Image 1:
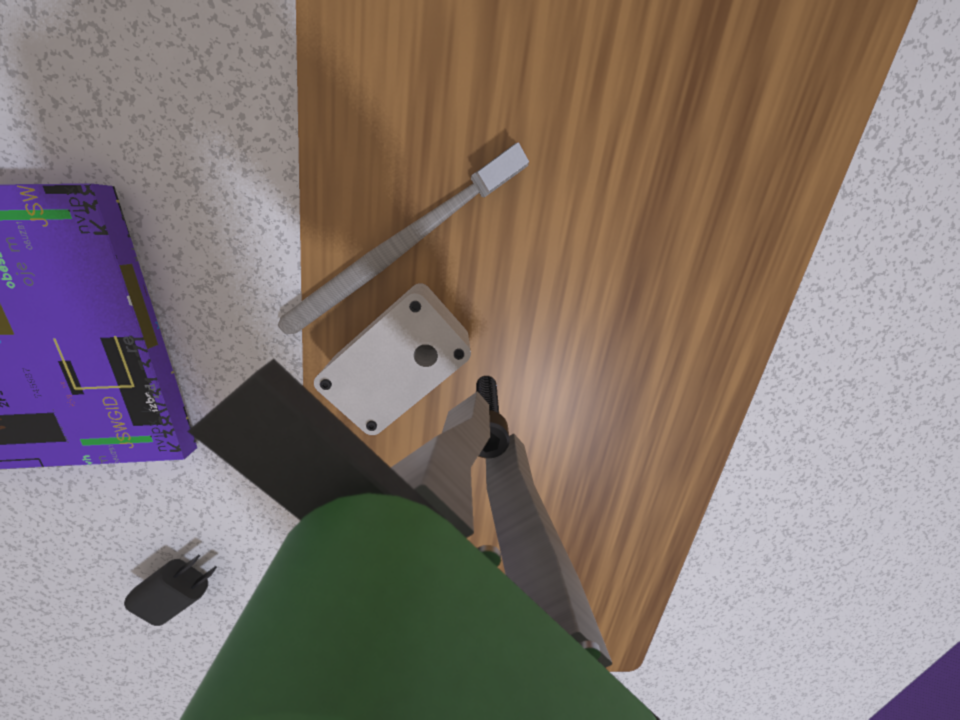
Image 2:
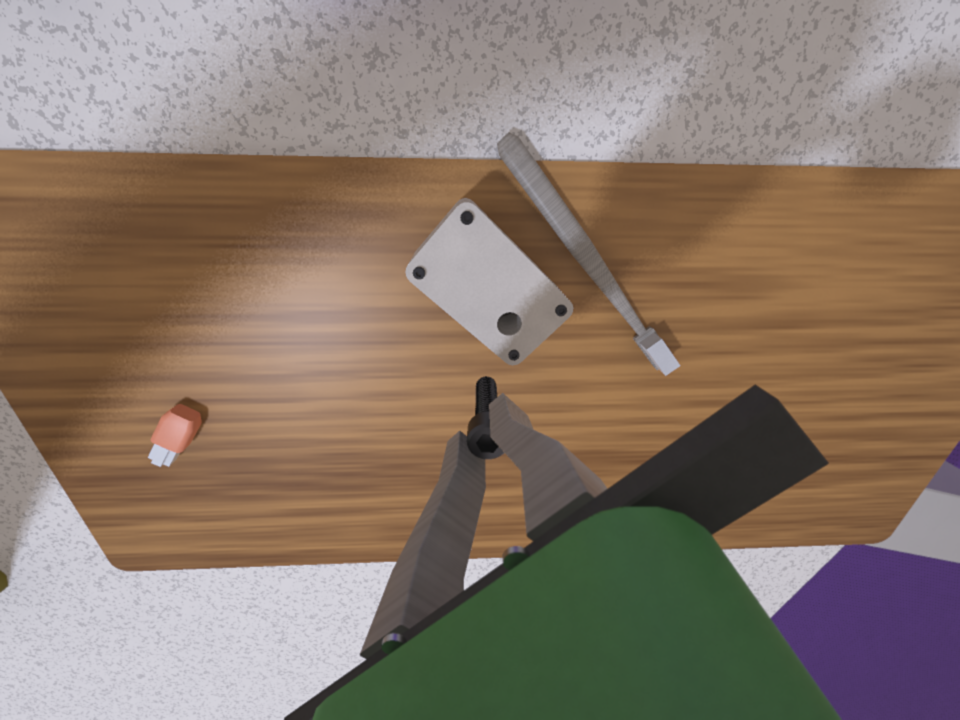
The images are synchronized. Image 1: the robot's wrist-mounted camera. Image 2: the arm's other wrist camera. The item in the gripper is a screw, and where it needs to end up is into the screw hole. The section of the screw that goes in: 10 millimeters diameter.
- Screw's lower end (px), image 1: x=486, y=384
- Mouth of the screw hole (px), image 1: x=425, y=355
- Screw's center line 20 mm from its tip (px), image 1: x=486, y=405
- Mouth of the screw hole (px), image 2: x=509, y=324
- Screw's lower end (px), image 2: x=486, y=385
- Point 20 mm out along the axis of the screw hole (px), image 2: x=515, y=341
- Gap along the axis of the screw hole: 0.30 cm
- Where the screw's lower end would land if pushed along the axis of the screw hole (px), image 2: x=485, y=382
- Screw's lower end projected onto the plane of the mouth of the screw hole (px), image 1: x=485, y=381
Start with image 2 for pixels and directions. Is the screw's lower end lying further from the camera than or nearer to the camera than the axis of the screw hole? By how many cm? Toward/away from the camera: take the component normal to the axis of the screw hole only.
2.66 cm further
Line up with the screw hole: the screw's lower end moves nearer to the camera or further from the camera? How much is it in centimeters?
2.66 cm nearer
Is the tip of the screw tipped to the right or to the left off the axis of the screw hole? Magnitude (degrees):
2 degrees right
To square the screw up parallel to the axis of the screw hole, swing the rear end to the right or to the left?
Right
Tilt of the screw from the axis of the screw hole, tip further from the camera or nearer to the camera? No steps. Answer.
Further
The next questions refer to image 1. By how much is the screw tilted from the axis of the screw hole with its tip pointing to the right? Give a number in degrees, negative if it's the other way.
+4
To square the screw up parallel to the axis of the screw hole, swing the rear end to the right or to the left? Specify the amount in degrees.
4 degrees right
